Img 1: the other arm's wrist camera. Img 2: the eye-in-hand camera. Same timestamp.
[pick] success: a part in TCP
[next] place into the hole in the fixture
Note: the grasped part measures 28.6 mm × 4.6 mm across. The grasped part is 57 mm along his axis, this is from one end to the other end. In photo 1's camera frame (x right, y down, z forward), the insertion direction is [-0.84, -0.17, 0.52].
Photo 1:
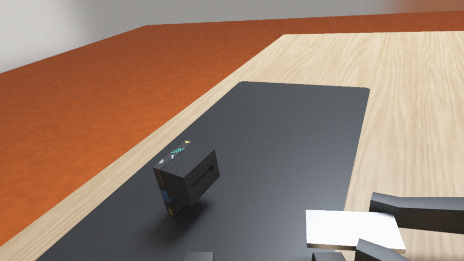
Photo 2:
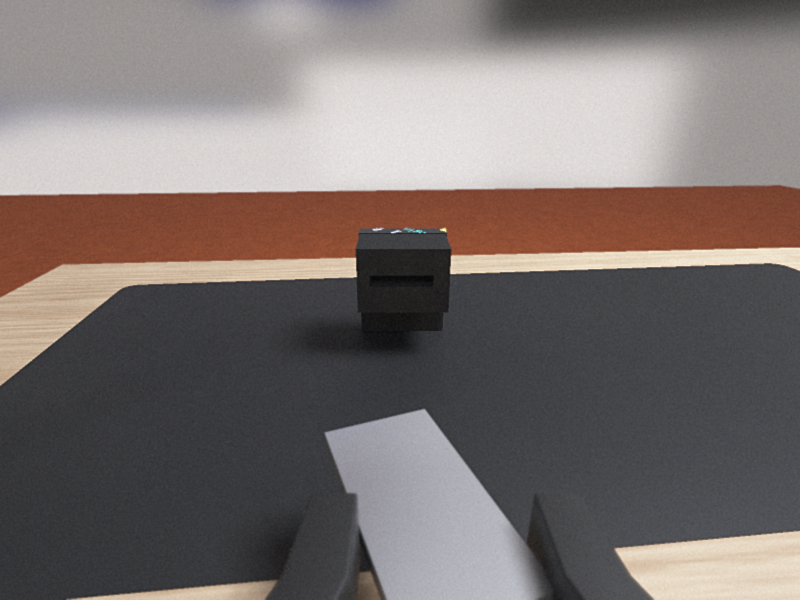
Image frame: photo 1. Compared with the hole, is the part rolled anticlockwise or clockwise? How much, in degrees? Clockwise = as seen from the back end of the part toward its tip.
0 degrees
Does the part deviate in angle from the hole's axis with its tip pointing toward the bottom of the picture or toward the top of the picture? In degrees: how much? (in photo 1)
down, 17 degrees
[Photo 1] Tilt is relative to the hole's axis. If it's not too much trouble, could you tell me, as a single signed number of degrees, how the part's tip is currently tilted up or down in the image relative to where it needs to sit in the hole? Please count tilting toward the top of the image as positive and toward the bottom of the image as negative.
-17°
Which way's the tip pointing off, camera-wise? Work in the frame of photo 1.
Toward the camera.
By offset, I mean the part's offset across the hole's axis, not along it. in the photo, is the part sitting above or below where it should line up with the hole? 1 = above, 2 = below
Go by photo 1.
2
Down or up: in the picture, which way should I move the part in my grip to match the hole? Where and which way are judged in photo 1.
up
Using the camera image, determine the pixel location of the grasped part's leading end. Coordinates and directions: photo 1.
(306, 227)
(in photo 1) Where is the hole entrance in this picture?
(202, 177)
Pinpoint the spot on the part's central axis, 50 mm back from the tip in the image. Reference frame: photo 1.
(386, 231)
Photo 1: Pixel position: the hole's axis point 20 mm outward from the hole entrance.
(221, 183)
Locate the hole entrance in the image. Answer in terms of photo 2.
(401, 281)
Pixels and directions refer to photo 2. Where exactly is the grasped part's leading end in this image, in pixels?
(376, 427)
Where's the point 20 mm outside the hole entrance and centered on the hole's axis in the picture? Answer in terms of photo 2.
(402, 297)
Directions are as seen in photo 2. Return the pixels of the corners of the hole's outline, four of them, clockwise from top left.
(369, 275), (433, 275), (433, 286), (369, 286)
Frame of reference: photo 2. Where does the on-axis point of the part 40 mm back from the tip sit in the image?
(441, 545)
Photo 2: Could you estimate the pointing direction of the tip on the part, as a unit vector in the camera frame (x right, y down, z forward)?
[-0.36, -0.34, 0.87]
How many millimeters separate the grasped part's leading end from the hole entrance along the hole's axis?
94.7 mm
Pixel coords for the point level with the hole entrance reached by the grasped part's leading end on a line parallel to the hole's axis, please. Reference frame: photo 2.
(384, 295)
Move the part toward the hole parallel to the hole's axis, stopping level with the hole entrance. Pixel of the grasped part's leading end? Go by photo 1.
(198, 189)
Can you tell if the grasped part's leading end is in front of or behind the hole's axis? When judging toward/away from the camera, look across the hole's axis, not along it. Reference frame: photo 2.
behind
